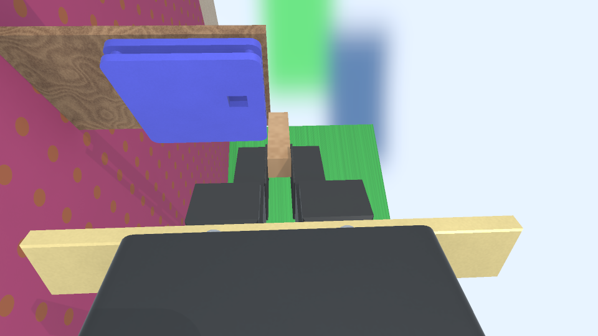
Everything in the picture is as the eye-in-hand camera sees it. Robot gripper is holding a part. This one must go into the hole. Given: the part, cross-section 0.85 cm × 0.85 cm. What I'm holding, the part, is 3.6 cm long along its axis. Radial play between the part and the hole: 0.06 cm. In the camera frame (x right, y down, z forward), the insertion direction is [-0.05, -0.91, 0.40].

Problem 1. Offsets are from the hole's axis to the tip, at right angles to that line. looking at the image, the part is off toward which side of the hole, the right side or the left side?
the right side
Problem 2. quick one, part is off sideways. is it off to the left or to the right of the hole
to the right
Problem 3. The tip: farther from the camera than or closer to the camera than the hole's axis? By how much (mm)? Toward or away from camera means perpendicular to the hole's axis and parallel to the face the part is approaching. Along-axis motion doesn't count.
closer, 15.9 mm
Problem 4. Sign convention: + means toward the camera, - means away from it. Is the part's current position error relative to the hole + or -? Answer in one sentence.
The error is +.
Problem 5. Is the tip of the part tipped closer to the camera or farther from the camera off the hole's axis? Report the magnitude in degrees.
farther, 30°
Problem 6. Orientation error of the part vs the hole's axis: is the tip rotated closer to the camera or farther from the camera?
farther
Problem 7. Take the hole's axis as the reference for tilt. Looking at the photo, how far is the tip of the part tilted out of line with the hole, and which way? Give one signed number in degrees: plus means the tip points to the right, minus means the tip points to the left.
2°
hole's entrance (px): (237, 101)
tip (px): (278, 120)
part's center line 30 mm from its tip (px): (279, 159)
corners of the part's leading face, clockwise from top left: (268, 112), (287, 112), (287, 128), (269, 129)
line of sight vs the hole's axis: 56°
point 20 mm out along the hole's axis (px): (237, 136)
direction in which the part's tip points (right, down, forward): [-0.06, -0.59, 0.81]
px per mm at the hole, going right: 2.0
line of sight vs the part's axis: 29°
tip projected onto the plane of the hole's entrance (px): (277, 82)
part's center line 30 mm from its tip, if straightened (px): (280, 183)
